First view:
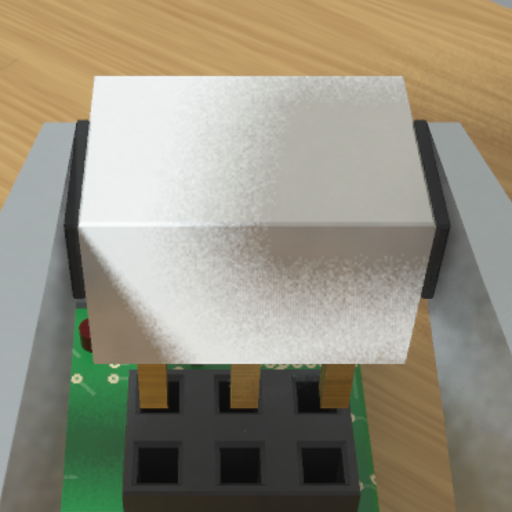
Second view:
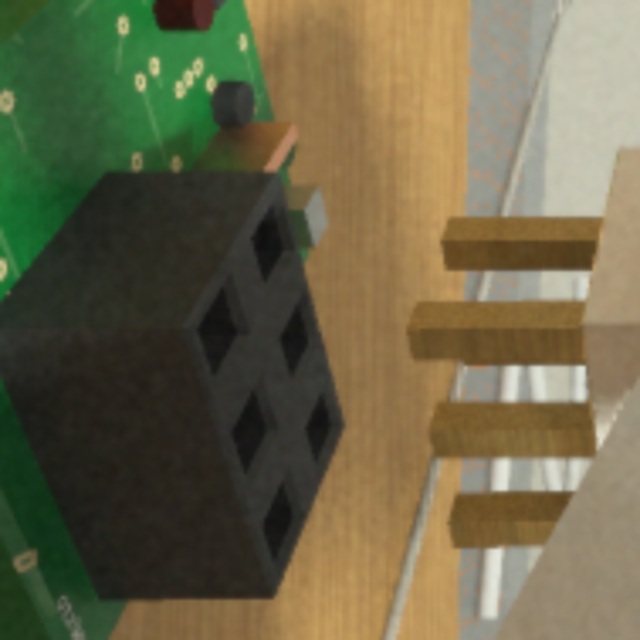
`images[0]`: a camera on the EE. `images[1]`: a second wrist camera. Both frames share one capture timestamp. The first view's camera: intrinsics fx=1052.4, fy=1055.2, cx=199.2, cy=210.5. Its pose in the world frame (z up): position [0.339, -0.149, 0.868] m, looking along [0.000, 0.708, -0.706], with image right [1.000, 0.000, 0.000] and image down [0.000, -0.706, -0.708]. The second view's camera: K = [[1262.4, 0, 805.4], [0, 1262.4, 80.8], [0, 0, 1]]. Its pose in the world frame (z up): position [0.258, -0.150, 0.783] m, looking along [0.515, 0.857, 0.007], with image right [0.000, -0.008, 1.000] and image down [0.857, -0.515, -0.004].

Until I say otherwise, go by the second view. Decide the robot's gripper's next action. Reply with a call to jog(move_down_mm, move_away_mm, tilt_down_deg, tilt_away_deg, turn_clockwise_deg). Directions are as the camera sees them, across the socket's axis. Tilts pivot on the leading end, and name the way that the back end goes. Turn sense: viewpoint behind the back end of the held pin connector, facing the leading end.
jog(0.0, 0.0, 0, 0, 0)
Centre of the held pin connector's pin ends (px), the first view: (242, 360)
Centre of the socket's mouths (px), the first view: (239, 427)
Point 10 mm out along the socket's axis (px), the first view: (241, 387)
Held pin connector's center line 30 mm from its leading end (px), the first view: (249, 206)
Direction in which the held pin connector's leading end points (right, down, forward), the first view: [0.00, 0.71, 0.71]
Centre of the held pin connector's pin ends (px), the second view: (451, 383)
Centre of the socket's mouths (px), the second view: (279, 384)
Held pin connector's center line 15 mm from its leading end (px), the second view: (608, 382)
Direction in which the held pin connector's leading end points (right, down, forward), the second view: [-1.00, 0.00, -0.01]
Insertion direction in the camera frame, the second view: [-1.00, 0.00, -0.01]
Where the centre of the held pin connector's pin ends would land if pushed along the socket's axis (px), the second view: (279, 384)
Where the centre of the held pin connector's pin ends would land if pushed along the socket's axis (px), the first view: (239, 427)
